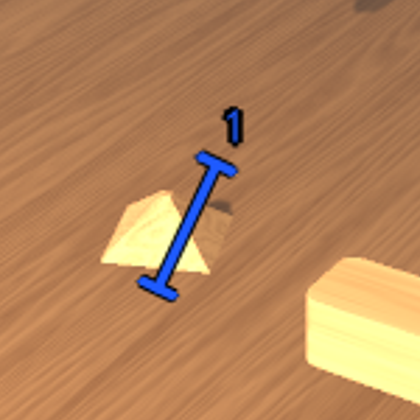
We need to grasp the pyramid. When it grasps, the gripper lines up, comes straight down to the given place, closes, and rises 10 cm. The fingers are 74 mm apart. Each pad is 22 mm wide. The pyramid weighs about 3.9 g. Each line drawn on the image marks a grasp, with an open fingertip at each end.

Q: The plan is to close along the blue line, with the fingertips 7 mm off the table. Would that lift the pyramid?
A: No.
